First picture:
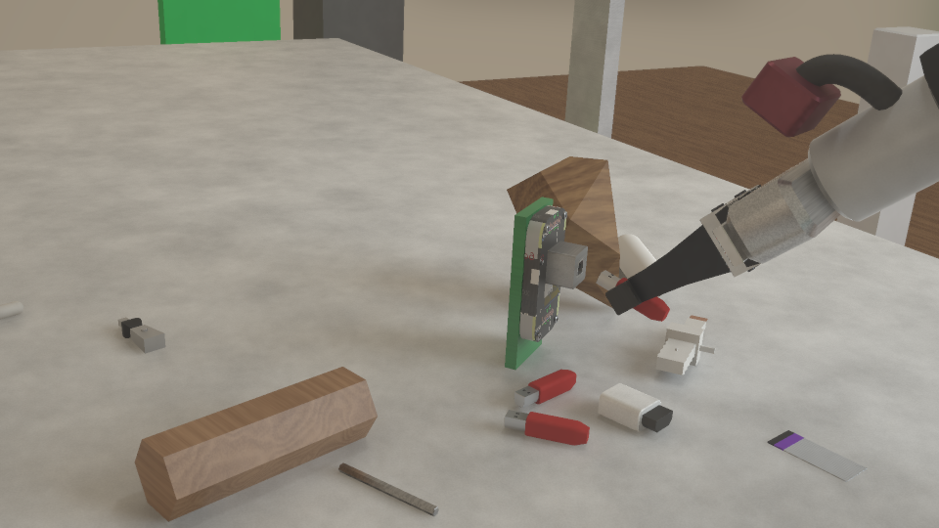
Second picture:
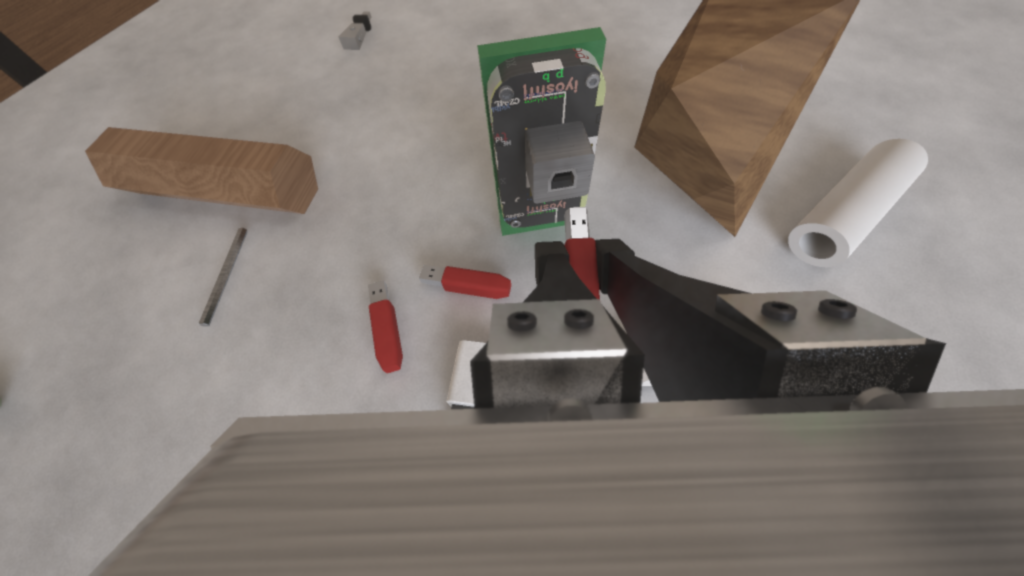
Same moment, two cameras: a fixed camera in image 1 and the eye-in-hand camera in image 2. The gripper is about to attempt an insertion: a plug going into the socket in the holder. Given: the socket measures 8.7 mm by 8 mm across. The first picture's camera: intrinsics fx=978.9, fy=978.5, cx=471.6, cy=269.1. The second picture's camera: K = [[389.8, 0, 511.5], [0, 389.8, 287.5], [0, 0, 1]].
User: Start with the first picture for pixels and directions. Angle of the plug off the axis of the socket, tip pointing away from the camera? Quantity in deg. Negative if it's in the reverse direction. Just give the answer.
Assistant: 1.0

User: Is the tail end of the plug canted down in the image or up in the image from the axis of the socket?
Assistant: Down

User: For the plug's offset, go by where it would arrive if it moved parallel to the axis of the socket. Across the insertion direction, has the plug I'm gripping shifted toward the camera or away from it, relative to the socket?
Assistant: It has shifted away from the camera.

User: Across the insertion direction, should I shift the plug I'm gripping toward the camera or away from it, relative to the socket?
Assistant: I should shift it toward the camera.

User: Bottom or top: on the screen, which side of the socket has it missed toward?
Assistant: bottom

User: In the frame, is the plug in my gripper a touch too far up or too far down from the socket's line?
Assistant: down
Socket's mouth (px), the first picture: [580, 267]
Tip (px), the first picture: [600, 276]
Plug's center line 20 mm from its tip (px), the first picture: [629, 293]
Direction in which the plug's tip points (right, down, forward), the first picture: [-0.78, -0.50, 0.37]
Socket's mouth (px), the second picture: [562, 180]
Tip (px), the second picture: [576, 210]
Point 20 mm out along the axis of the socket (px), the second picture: [575, 222]
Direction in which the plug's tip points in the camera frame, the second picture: [-0.04, -0.98, 0.20]
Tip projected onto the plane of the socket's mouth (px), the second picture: [568, 185]
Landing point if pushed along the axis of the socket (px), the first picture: [581, 271]
